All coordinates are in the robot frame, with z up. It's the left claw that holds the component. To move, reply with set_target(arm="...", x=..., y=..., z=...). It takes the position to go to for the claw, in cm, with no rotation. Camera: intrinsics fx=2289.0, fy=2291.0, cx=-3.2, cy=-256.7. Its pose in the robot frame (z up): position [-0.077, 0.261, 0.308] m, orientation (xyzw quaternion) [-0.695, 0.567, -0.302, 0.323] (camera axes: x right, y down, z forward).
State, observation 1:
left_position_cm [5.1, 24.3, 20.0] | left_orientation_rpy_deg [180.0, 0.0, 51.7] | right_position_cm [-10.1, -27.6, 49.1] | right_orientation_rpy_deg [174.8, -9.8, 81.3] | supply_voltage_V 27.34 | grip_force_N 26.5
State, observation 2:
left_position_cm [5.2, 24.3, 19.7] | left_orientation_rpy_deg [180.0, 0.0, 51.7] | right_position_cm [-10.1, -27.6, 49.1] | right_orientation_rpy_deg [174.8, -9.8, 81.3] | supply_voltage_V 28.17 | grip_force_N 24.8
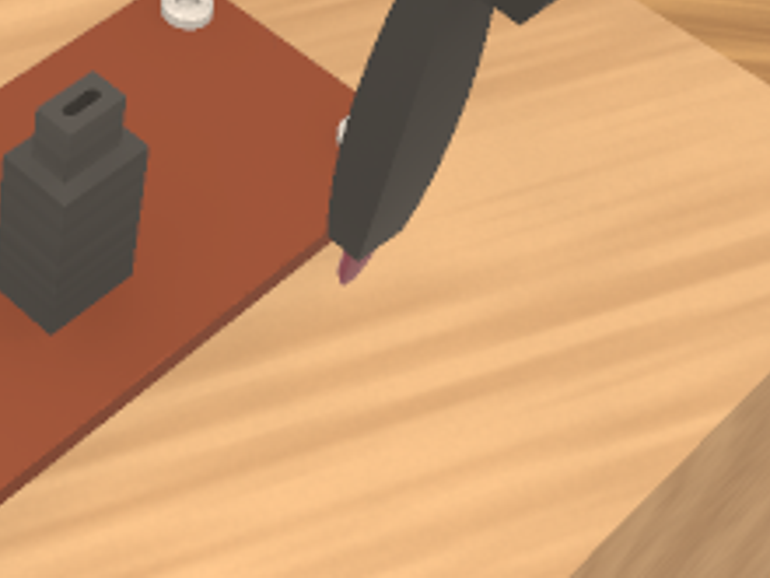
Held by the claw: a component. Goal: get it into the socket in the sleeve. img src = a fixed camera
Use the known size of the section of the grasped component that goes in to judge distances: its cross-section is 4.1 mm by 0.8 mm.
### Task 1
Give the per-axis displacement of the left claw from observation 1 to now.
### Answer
[0.1, 0.0, -0.3]

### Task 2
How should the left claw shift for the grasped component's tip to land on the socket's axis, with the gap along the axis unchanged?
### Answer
set_target(arm="left", x=7.8, y=26.8, z=19.7)
